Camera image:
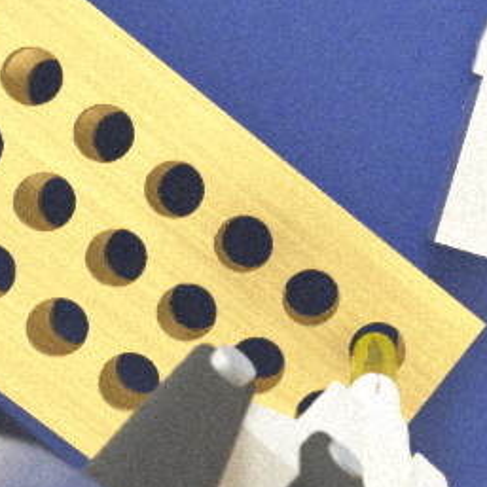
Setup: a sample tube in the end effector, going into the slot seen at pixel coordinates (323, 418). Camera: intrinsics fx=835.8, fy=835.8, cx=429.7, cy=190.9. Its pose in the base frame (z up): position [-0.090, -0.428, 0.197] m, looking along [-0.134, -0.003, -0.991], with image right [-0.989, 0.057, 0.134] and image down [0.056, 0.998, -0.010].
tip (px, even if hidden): (374, 352)
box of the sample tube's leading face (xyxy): [355, 333, 393, 370]
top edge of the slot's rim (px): (323, 389)
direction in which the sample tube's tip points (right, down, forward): [-0.06, -0.08, 0.99]
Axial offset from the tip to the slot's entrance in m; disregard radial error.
Hard to tell from nearly end-on: probably 0.000 to 0.010 m. A side view would help.
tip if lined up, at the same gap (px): (323, 420)
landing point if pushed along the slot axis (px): (373, 350)
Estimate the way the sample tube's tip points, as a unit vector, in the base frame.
[-0.08, -0.09, -0.99]
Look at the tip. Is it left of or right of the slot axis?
right
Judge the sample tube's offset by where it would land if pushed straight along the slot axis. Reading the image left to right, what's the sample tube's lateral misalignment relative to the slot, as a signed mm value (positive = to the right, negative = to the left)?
+10 mm
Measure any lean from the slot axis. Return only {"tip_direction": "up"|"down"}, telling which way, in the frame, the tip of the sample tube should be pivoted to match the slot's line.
{"tip_direction": "down"}
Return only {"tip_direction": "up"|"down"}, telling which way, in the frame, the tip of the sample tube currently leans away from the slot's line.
{"tip_direction": "up"}
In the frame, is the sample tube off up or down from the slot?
up
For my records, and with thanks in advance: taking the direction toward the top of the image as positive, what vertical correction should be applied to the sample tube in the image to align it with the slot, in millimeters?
-13 mm
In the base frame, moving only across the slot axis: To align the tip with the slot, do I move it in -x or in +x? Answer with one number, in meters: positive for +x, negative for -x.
+0.011
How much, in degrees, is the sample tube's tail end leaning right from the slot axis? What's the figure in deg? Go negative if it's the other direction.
-4
